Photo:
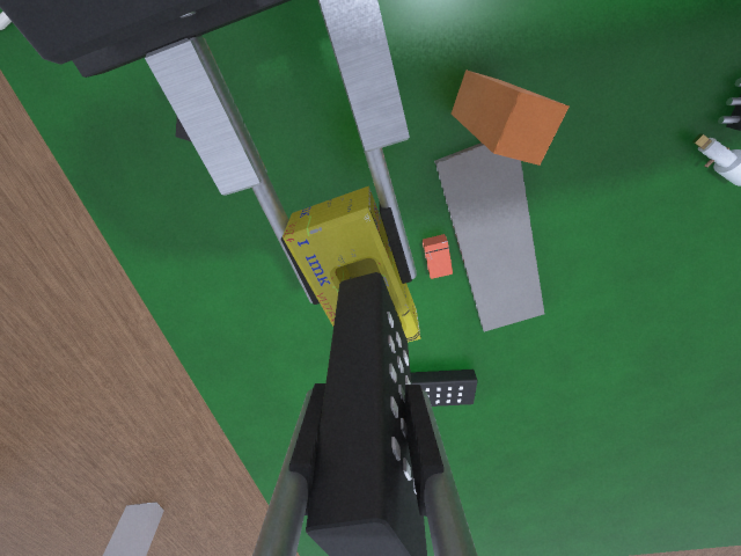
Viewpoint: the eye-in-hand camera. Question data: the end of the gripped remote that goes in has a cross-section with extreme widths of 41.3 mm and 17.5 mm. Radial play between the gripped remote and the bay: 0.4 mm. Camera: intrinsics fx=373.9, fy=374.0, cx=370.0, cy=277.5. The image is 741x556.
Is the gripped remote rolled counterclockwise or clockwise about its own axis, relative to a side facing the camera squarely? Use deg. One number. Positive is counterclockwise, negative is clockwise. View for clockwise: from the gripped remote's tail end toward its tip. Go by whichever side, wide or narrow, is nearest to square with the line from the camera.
18.2
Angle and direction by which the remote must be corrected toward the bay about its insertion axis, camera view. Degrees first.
1.8° counterclockwise
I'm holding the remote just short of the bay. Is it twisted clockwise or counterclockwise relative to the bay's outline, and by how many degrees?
Clockwise, 1.8 degrees.
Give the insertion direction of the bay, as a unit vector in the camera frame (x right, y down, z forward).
[0.00, -0.57, 0.82]
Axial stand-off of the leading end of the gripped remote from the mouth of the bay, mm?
12.6 mm
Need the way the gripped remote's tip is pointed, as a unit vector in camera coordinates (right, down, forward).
[0.01, -0.58, 0.81]
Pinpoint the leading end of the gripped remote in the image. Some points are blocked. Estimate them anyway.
x=375, y=314
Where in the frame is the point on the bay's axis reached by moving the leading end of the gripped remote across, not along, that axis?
x=370, y=321
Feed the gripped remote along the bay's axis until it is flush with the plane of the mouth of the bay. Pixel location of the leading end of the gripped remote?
x=375, y=296
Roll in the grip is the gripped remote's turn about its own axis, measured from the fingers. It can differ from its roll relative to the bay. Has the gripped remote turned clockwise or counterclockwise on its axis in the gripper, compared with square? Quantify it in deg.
19.2 deg counterclockwise
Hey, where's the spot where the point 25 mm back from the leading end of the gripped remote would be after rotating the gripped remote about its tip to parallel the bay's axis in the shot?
x=375, y=360
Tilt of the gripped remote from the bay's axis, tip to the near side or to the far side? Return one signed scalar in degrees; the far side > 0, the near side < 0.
-0.7
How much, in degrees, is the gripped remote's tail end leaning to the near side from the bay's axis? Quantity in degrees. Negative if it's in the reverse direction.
-0.7
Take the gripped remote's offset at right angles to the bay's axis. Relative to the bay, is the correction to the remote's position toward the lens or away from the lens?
Away from the lens
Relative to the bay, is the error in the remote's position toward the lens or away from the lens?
Toward the lens
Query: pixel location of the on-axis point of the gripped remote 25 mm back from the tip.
x=375, y=361
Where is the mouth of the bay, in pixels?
x=370, y=302
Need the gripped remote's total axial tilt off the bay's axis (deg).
0.9
